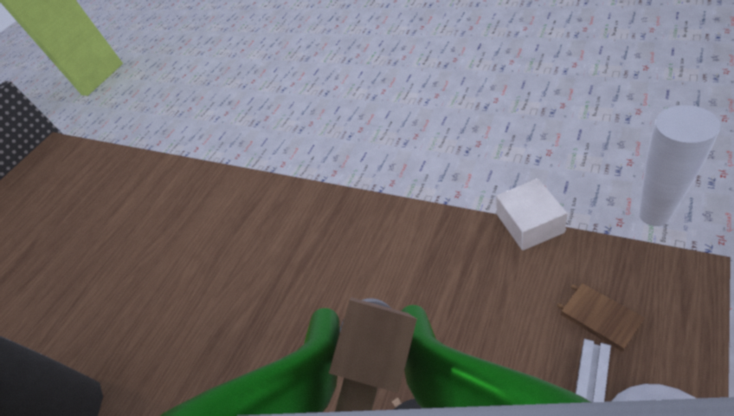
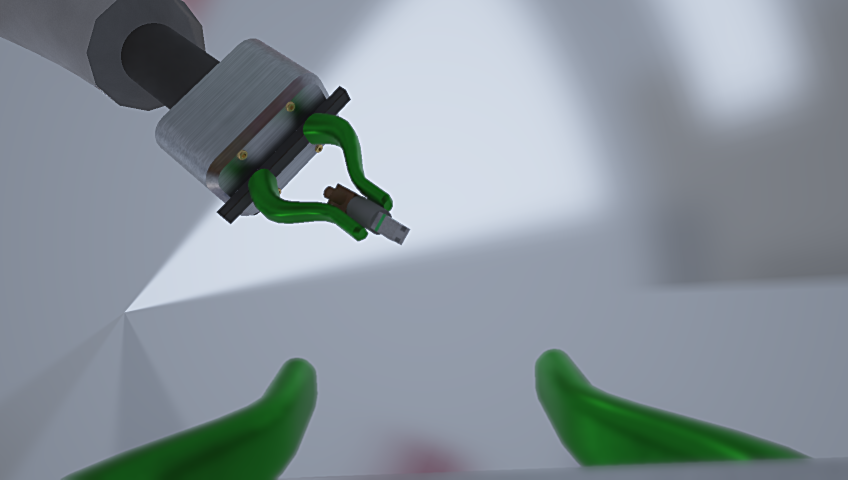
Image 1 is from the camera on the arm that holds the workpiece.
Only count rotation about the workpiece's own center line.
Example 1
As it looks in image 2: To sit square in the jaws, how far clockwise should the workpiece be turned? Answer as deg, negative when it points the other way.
17
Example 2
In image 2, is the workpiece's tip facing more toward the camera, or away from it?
toward
